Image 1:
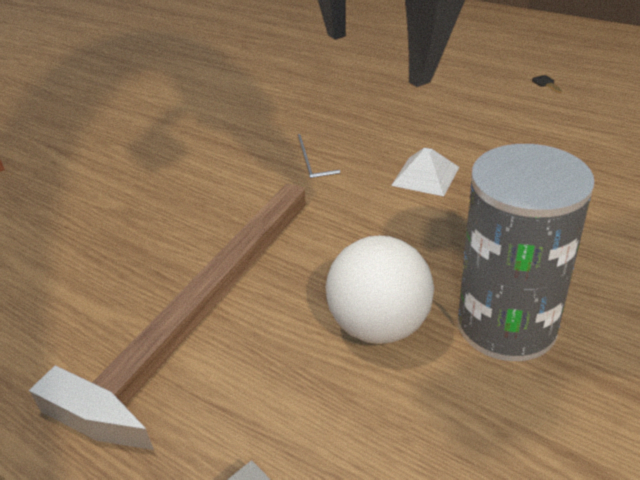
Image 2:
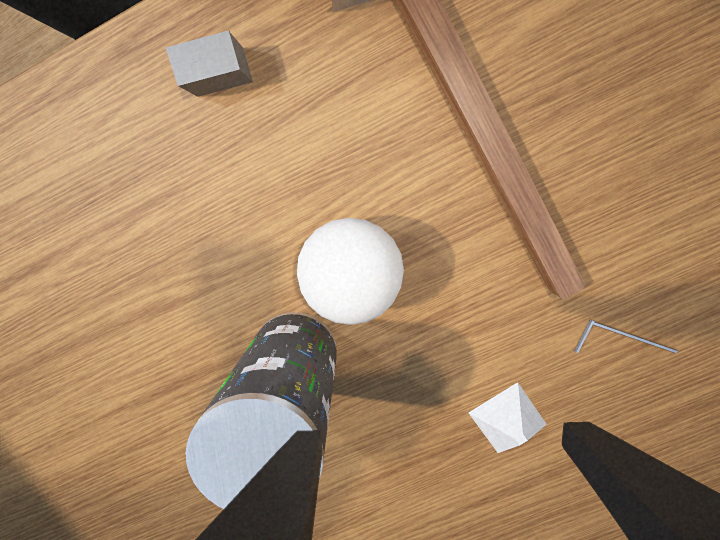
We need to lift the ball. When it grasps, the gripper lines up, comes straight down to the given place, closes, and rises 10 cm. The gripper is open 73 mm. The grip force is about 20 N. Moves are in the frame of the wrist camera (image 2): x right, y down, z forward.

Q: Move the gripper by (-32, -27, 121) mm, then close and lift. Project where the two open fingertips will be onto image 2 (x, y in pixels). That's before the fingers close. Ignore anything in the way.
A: (289, 309) and (406, 305)

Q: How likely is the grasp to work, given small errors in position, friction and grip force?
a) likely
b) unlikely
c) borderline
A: b
